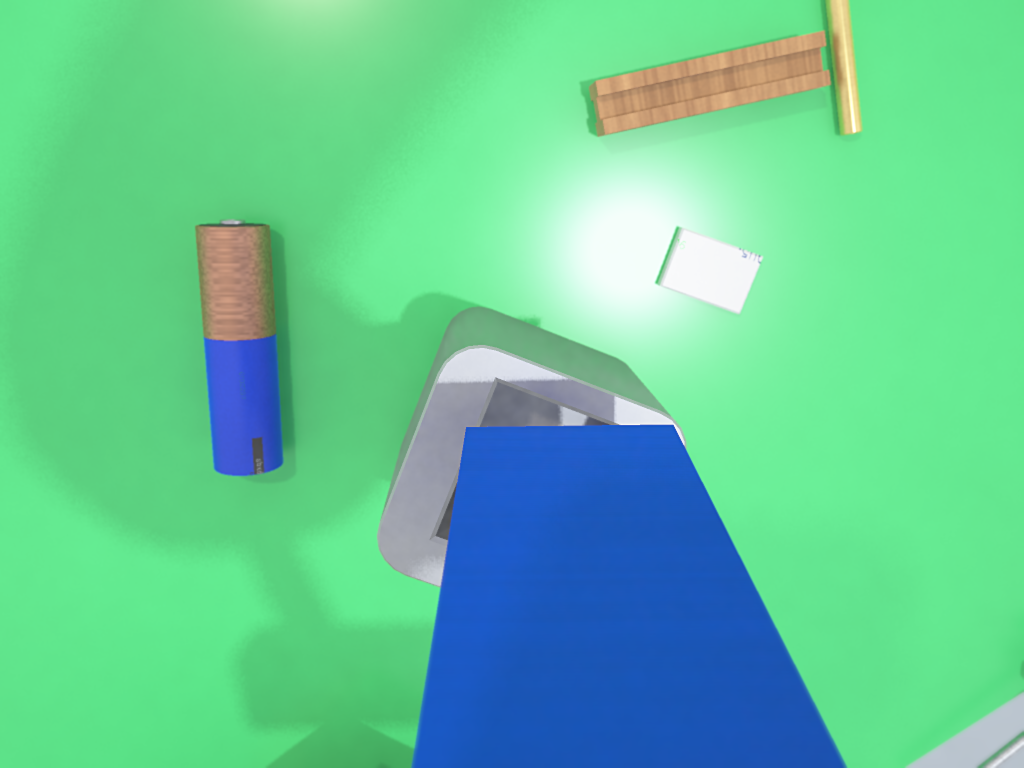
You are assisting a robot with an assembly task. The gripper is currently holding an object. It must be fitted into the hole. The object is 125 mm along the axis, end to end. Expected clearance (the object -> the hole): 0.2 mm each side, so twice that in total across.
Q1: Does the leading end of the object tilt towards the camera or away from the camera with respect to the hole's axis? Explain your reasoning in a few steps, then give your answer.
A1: Leading end at [569, 519]
50 mm back along its center line: [592, 695]
If it were straight, that would be at [611, 669]
The difference has a component of 21.7 px away from the camera
At about 6.86 px/mm, that's 21.7 / 6.86 = 3.2 mm
Its rear end leans asin(3.2 / 50) = 4° that way, so its leading end points towards the camera
Answer: towards

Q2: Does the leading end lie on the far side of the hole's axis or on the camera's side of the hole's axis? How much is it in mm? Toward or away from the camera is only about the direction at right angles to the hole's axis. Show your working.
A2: Leading end at [569, 519], hole at [546, 491]
Gap along the axis ≈ 27.1 mm
Pushed straight in, it lands at [555, 471]
Its miss has a component of 17.1 px towards the camera
Scale that way ≈ 4.33 px/mm
Offset = 17.1 / 4.33 = 3.9 mm
Answer: 3.9 mm to the camera's side

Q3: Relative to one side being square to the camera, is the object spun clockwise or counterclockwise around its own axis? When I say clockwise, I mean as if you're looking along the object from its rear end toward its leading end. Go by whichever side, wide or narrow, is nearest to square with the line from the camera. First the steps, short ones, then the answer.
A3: Across its leading end, its midline runs from [469, 520] to [669, 518]
Square to the camera, that would run from [470, 531] to [668, 507]
So it's rolled about 7° clockwise
Answer: clockwise

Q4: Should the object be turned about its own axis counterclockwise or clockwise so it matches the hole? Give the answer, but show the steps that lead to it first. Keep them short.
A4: Across its leading end, its midline runs from [469, 520] to [669, 518]
Matched to the hole, that would run from [475, 484] to [659, 552]
So it's rolled about 23° counterclockwise
Answer: clockwise

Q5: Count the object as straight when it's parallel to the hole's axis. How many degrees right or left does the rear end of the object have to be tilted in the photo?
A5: 4° right.

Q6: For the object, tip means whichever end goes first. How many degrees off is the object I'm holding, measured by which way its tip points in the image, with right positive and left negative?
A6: 4°
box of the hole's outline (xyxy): [435, 383, 658, 592]
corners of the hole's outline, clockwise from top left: [497, 383], [658, 444], [591, 592], [435, 537]
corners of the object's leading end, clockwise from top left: [466, 427], [673, 424], [665, 605], [472, 607]
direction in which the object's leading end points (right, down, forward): [0.00, -0.30, 0.95]
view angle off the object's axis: 27°
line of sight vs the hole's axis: 21°
